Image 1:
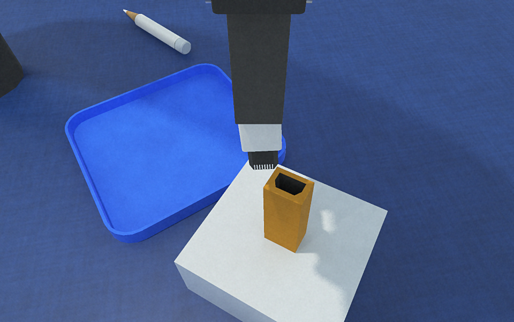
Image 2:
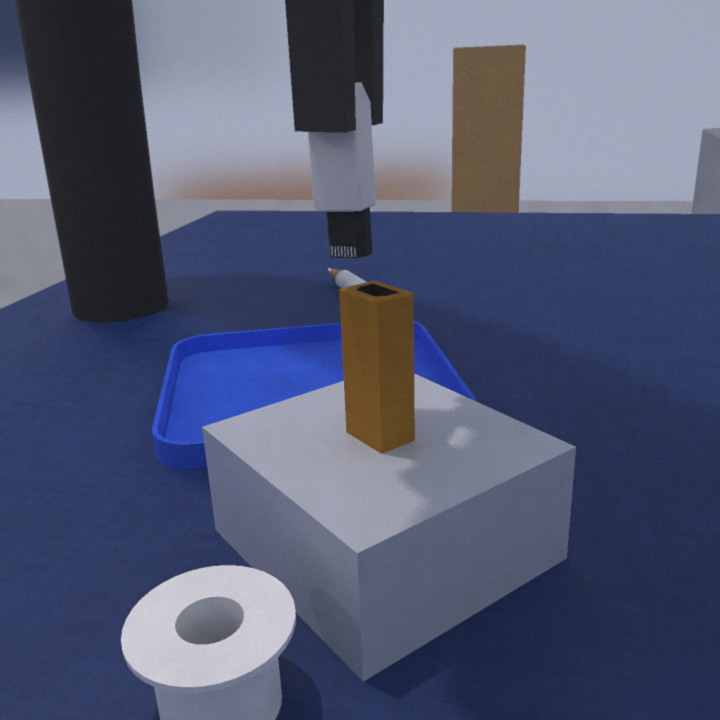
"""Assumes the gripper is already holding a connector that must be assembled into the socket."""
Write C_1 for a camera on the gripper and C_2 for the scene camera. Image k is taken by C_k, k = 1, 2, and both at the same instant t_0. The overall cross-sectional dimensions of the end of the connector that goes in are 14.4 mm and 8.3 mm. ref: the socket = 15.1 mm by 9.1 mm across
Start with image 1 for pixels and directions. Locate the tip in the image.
(263, 163)
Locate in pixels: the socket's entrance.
(288, 184)
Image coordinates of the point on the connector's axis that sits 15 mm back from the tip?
(262, 142)
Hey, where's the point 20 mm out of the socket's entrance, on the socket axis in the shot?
(290, 160)
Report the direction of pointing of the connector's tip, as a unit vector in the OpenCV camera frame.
[0.06, 0.63, 0.77]
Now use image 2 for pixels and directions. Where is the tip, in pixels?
(349, 255)
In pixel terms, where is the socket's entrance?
(375, 290)
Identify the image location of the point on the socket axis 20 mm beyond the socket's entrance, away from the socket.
(373, 232)
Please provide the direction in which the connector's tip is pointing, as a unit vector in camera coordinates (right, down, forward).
[0.07, 0.94, 0.34]
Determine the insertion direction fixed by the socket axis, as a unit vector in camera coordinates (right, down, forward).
[0.04, 0.93, 0.37]
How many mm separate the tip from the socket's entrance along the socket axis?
9.7 mm
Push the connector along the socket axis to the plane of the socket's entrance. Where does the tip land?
(350, 282)
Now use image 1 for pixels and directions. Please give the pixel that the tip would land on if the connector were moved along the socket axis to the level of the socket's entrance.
(264, 174)
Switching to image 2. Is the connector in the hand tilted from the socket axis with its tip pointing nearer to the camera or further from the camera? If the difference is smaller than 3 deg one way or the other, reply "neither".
neither
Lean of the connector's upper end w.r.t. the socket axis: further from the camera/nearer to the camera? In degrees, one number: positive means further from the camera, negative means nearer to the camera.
2
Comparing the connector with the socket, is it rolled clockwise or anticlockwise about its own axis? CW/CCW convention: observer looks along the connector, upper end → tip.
Anticlockwise
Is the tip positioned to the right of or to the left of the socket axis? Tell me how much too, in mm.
8.8 mm left
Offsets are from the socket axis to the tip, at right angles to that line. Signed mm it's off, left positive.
8.8 mm
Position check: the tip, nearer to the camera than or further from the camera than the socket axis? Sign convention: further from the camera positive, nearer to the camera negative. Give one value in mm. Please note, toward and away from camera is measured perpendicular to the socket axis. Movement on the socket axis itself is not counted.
11.0
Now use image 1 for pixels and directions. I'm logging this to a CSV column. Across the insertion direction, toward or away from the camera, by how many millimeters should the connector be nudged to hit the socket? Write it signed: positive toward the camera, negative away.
5.8
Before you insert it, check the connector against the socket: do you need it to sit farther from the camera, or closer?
Closer
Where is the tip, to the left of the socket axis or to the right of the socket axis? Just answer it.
Left
